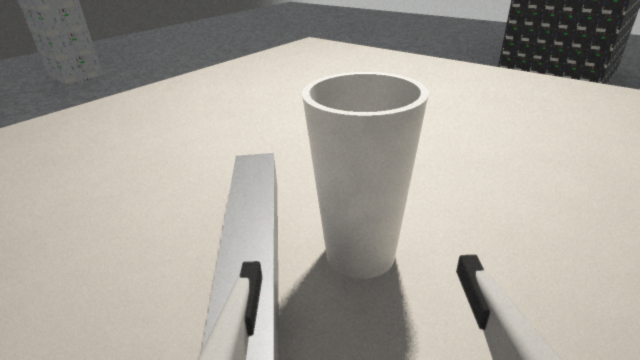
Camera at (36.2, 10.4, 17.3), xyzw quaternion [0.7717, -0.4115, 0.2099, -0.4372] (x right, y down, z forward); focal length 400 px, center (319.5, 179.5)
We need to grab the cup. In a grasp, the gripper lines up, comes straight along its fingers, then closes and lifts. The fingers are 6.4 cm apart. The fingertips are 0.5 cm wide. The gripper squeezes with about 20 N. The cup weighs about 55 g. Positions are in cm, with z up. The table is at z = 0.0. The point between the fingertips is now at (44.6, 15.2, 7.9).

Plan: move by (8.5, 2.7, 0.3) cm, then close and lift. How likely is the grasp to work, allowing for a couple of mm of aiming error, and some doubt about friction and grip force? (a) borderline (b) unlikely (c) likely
b

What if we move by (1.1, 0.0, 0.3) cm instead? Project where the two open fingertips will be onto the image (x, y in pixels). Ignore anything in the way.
(281, 243) and (468, 238)

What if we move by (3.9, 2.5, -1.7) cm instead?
(282, 223) and (424, 219)
